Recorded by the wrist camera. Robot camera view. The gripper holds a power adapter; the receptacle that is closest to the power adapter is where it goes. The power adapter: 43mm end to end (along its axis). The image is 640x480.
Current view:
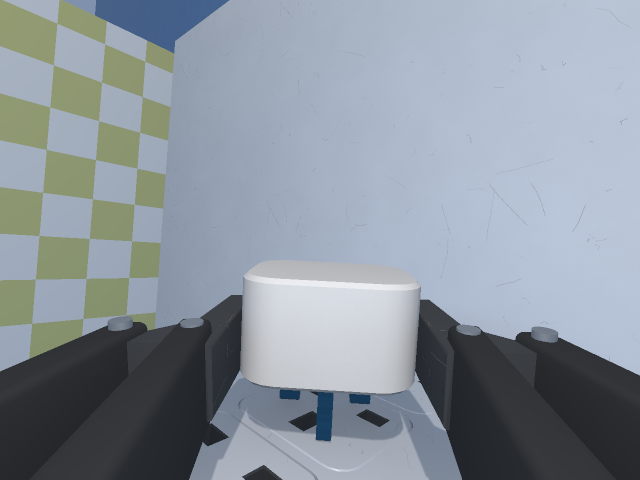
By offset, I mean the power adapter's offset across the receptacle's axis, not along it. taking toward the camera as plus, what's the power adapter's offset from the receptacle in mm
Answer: +4 mm
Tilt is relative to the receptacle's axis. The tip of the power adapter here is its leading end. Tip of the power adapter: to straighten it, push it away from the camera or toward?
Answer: Toward
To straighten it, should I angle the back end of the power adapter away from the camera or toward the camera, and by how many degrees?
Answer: Away from the camera, 4 degrees
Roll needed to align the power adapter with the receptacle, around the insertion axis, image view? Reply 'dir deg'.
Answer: cw 40
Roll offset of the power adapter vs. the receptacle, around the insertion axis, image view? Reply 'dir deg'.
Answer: ccw 40
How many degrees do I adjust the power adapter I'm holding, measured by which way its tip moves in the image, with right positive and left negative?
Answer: -3°
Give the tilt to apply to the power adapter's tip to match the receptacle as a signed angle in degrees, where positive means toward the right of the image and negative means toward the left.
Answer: -3°
